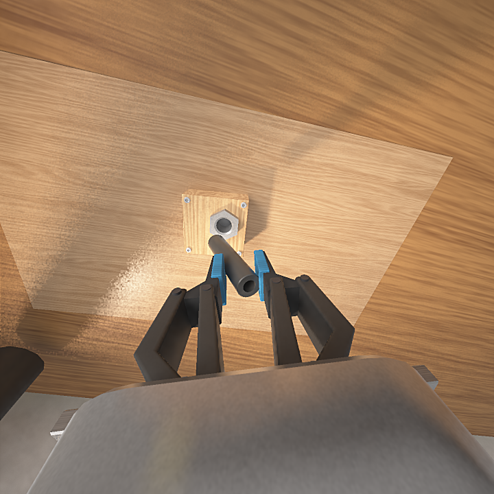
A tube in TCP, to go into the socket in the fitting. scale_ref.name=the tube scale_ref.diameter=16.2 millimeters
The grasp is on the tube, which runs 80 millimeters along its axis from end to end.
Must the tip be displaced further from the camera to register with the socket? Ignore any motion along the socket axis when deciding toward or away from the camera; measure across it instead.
no

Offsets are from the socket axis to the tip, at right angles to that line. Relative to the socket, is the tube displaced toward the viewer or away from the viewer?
Away from the viewer

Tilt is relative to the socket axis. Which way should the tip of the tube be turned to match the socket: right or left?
Right

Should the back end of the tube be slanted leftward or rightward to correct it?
It should be slanted leftward.

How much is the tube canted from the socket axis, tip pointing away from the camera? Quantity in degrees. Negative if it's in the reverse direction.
8.8

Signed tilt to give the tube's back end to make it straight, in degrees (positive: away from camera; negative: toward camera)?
+8.8°
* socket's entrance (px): (223, 226)
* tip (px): (216, 242)
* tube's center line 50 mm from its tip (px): (233, 265)
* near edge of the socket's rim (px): (225, 219)
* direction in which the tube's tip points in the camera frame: [-0.39, -0.35, 0.85]
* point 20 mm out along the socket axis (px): (222, 233)
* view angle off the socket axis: 20.6°

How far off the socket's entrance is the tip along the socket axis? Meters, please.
Hard to tell at this size: probably 0.0280 to 0.0510 m. A closer look would help.
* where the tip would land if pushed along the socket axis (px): (219, 229)
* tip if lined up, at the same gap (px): (221, 239)
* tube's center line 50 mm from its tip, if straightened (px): (209, 271)
